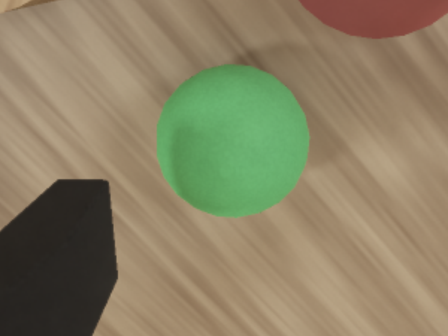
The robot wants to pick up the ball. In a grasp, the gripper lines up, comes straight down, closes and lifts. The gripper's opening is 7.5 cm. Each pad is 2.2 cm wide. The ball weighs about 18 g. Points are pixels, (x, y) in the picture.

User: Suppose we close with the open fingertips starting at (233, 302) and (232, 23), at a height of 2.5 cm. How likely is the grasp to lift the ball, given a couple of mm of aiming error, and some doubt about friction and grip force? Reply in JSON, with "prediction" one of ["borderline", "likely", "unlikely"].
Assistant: {"prediction": "borderline"}
